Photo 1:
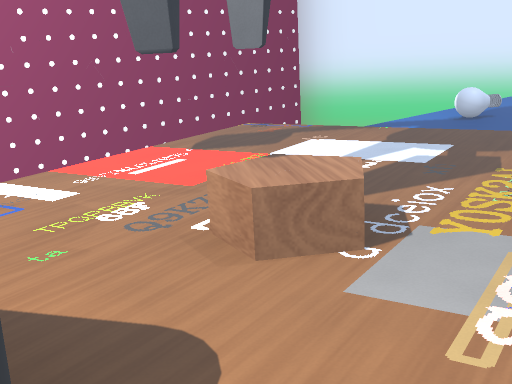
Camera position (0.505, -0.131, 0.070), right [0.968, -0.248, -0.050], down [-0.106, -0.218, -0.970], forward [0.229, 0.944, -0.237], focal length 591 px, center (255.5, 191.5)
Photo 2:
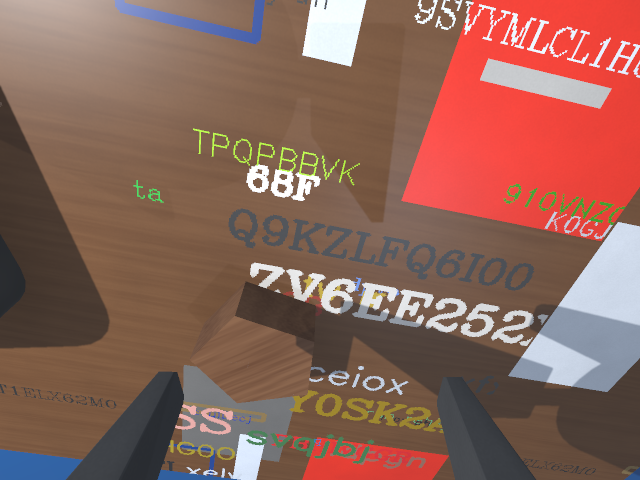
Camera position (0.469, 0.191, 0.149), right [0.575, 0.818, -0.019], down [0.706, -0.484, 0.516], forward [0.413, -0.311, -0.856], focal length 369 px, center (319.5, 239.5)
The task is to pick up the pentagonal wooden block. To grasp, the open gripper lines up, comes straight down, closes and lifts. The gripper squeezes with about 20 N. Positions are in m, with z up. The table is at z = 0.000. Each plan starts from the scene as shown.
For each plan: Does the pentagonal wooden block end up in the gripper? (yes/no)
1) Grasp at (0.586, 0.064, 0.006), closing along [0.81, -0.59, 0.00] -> no
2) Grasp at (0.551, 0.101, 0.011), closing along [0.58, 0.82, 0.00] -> no
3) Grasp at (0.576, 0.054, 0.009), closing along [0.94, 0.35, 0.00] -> no
